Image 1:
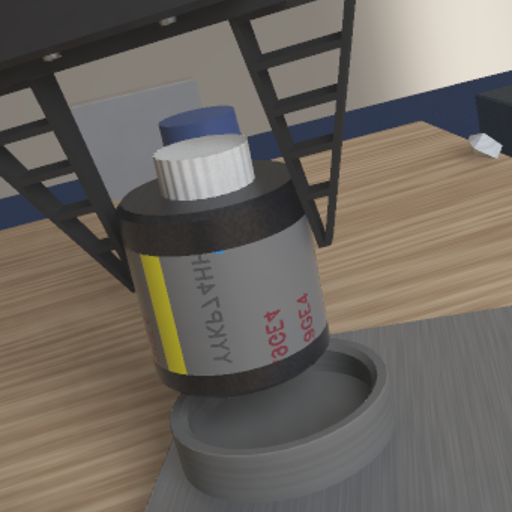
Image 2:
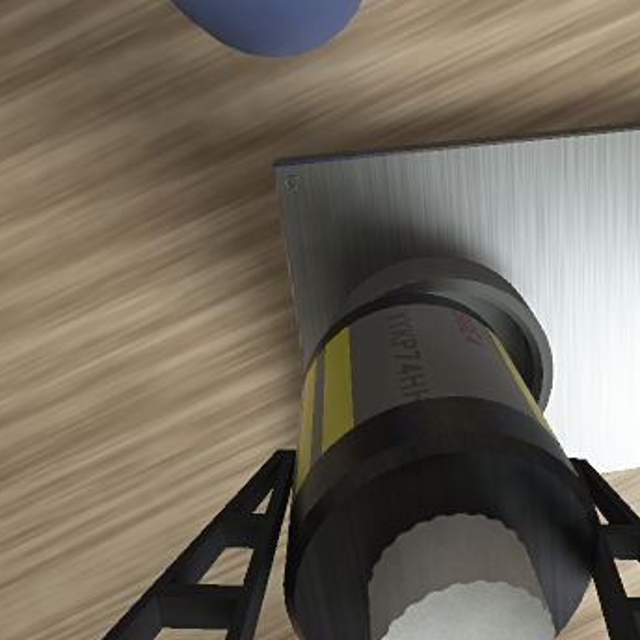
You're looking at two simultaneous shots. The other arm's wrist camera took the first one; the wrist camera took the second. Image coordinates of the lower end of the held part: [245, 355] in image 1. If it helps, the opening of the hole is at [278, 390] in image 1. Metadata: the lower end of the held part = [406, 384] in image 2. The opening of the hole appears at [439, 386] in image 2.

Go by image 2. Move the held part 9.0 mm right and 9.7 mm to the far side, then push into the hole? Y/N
No. Swing the held part's rear end 2° left, pivoting on its leading end. Then make that move, and guide it straight in.
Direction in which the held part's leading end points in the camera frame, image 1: [0.14, 0.93, 0.35]
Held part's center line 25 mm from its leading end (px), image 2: [420, 448]
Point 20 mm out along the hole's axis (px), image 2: [451, 432]
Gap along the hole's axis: 9.6 mm
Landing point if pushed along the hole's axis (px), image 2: [403, 365]
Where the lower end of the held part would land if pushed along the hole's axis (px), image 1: [251, 381]
